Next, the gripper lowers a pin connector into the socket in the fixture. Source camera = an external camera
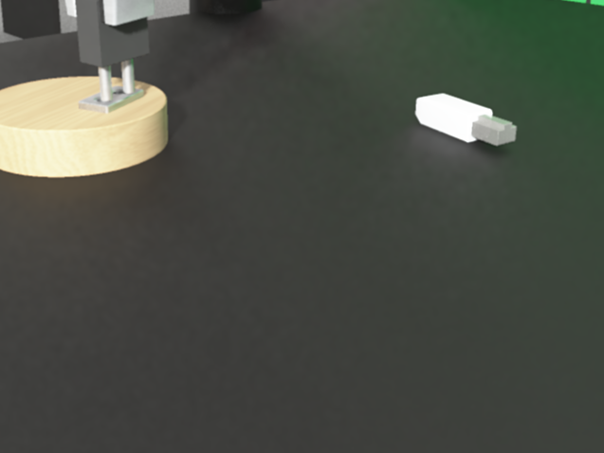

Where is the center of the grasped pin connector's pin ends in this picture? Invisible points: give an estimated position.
[118, 95]

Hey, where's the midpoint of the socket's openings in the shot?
[111, 95]

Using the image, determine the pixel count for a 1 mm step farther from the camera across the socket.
0.7

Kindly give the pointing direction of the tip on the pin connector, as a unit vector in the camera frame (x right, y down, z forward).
[0.00, 0.94, 0.35]

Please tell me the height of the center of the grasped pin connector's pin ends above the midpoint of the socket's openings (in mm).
2 mm

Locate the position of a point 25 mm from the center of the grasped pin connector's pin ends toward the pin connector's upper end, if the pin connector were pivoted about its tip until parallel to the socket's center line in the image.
[115, 35]

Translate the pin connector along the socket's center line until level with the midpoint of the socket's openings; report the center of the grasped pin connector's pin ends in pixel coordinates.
[118, 98]

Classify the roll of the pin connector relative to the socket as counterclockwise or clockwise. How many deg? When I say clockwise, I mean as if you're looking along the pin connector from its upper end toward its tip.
clockwise, 14°

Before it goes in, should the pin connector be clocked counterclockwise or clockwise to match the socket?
counterclockwise

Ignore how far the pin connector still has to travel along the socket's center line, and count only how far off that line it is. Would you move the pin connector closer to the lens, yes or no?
No

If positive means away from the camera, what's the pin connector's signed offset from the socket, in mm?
-6 mm

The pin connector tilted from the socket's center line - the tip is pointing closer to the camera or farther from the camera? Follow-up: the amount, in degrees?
farther, 2°

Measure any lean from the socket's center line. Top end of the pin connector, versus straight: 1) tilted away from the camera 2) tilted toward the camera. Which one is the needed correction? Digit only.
1
